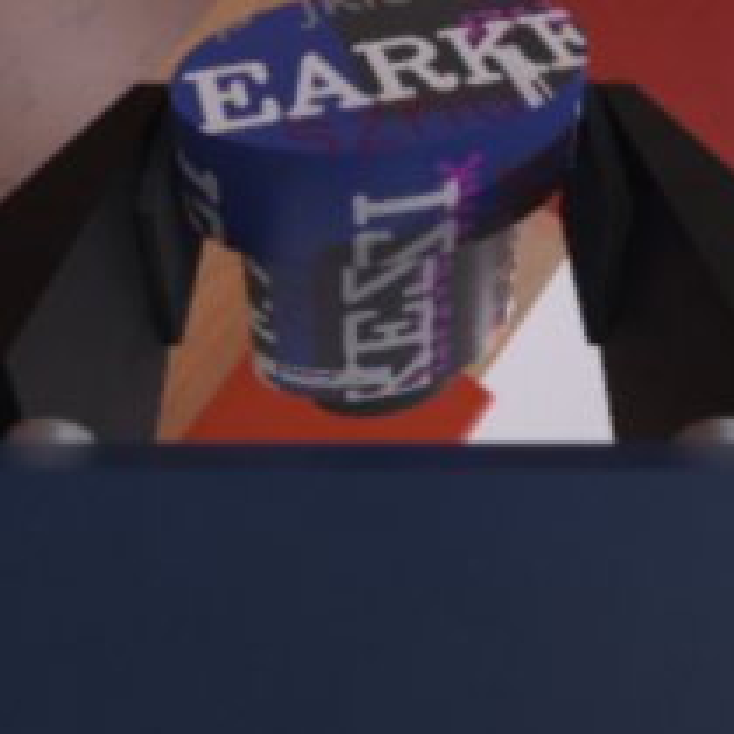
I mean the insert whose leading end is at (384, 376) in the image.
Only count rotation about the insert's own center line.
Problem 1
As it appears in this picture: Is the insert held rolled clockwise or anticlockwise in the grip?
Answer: anticlockwise
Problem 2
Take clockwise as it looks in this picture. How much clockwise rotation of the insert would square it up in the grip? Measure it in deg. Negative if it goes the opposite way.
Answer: 17
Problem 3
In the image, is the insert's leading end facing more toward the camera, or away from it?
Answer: away
